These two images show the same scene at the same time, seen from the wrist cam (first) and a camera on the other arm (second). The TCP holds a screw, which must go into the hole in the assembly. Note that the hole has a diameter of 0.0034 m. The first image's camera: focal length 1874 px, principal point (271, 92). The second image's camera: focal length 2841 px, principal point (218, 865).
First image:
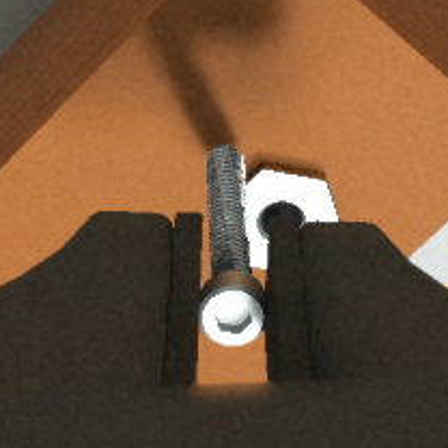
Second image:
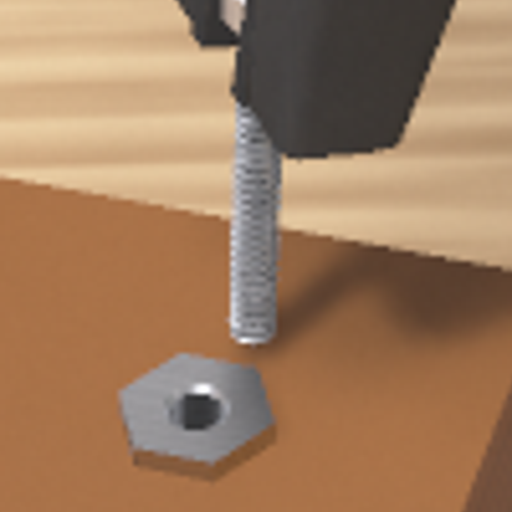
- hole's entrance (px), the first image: (281, 223)
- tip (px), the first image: (224, 160)
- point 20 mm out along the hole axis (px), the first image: (293, 361)
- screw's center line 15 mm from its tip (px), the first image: (229, 245)
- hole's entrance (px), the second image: (196, 407)
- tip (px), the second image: (252, 331)
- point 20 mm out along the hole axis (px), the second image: (179, 143)
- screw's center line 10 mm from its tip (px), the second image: (256, 202)
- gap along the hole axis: 0.2 mm
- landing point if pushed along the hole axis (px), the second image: (252, 333)
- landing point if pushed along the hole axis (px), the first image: (224, 159)
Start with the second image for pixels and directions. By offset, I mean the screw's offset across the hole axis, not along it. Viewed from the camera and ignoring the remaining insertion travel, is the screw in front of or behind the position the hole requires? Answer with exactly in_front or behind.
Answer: behind
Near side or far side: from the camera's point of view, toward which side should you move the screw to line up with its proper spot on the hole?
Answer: Near side
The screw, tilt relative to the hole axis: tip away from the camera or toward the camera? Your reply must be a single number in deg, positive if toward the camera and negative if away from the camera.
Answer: 0.9
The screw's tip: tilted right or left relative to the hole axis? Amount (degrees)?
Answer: left, 3.5 degrees
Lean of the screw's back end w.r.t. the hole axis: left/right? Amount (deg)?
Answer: right, 3.5 degrees
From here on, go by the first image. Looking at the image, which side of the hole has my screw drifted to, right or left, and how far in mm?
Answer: Left, 4.3 mm
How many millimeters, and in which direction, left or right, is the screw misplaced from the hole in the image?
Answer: 4.3 mm, left
